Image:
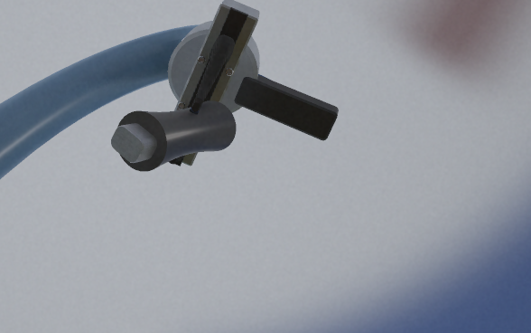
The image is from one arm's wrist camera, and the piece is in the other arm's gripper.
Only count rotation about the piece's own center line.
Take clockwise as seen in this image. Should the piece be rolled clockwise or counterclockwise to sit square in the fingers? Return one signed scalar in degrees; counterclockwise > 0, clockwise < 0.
6
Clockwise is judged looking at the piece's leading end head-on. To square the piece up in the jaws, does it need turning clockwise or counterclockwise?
Counterclockwise
